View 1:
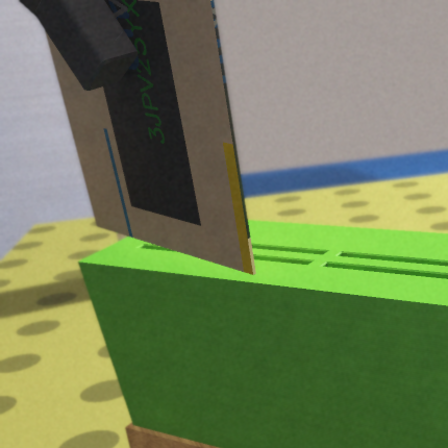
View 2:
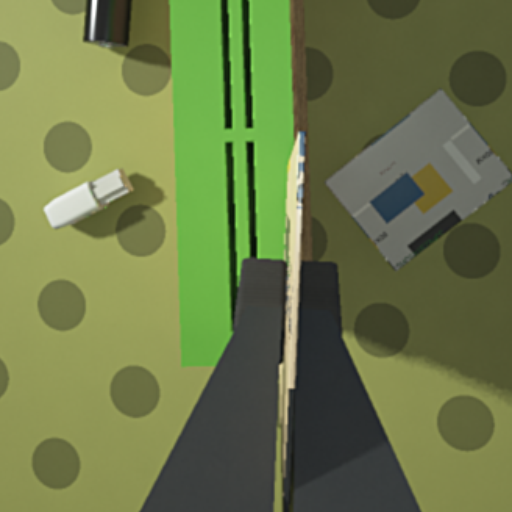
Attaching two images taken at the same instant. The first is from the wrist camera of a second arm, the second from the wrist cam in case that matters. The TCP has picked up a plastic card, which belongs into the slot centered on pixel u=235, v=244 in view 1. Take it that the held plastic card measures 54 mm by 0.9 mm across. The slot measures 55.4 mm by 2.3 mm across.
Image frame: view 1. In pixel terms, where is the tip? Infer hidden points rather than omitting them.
(171, 249)
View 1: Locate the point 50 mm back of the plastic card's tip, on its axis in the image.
(123, 25)
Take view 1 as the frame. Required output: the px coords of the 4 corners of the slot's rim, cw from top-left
(154, 238), (160, 235), (327, 250), (322, 254)
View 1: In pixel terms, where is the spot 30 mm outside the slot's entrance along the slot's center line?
(206, 122)
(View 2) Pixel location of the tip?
(285, 258)
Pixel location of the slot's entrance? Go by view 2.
(232, 236)
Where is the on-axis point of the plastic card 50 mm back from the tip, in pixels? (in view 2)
(289, 284)
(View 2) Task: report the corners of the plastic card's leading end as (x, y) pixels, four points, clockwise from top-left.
(288, 168), (291, 168), (282, 352), (279, 352)
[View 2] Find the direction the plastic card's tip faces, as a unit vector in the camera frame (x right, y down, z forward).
[0.00, 0.13, 0.99]
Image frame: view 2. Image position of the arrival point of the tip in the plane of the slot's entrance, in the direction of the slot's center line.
(285, 255)
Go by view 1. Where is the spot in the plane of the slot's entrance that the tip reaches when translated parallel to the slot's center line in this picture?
(175, 266)
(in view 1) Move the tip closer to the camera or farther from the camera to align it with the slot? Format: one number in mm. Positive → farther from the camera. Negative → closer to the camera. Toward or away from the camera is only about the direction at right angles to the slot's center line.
6.4
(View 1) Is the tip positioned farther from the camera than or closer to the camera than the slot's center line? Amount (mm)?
Closer, 6.4 mm
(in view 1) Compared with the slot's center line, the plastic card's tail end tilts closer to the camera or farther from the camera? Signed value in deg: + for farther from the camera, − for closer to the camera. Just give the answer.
-6
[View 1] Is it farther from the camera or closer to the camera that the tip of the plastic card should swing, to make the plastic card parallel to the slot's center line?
Closer
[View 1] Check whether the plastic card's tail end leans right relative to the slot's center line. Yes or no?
Yes
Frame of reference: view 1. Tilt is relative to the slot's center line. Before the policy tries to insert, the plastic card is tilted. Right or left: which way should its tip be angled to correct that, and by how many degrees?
Right, 3 degrees
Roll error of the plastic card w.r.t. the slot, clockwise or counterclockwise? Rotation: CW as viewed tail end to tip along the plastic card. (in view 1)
Clockwise
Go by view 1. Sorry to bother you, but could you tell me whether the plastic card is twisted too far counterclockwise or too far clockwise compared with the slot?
Clockwise
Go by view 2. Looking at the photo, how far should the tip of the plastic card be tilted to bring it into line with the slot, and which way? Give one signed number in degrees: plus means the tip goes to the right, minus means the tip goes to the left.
2°
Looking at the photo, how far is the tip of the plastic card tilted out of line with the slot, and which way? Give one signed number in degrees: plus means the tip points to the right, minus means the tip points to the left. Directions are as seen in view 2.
-2°
